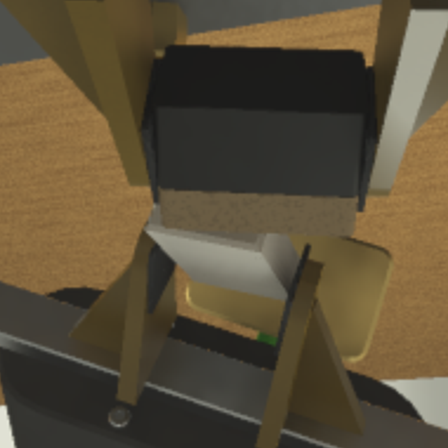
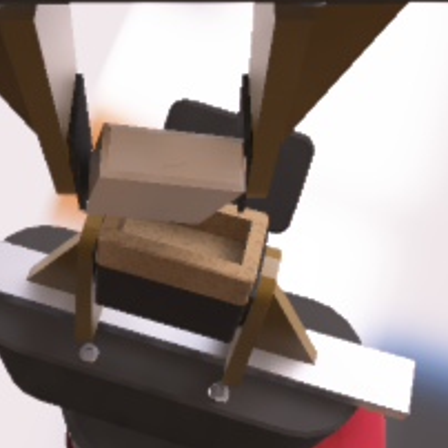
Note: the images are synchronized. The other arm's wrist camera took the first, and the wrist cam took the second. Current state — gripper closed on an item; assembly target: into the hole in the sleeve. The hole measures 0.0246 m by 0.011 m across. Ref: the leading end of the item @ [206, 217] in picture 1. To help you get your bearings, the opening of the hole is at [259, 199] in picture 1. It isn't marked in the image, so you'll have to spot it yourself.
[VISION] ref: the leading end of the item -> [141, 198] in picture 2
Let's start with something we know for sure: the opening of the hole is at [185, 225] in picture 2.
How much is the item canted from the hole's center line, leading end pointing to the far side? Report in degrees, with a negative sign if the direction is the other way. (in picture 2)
26.4
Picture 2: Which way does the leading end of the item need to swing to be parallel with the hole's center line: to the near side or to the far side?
Near side
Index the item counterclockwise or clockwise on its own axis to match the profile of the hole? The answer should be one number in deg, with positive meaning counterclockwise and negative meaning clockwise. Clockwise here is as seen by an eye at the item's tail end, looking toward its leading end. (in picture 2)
-15.4
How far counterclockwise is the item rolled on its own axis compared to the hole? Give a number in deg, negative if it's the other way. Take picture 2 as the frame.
15.4
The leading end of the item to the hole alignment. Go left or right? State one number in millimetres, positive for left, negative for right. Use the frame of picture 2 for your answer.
-9.2
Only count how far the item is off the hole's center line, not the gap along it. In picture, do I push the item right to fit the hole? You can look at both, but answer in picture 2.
Yes
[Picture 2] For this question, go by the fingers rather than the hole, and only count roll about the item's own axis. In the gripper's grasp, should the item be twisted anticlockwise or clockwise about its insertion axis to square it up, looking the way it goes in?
Anticlockwise
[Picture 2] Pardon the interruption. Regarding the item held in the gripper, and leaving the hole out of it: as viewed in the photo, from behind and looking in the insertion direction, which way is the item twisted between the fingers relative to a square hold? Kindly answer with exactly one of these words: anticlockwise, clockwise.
clockwise
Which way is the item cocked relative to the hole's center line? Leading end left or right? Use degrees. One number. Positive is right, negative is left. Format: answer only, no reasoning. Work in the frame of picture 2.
-9.0
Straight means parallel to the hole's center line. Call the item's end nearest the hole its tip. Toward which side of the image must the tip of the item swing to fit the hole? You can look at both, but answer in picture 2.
Right
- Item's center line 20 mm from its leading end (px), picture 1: [234, 255]
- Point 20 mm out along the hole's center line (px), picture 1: [257, 280]
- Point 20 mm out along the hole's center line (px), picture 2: [200, 155]
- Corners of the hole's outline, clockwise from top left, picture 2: [132, 187], [252, 220], [242, 265], [116, 229]
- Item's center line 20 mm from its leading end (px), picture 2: [160, 174]
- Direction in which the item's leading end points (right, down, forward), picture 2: [-0.16, 0.20, 0.97]
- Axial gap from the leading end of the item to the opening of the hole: 5.5 mm
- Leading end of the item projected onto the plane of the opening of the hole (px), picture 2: [138, 216]
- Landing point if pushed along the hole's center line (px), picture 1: [205, 193]
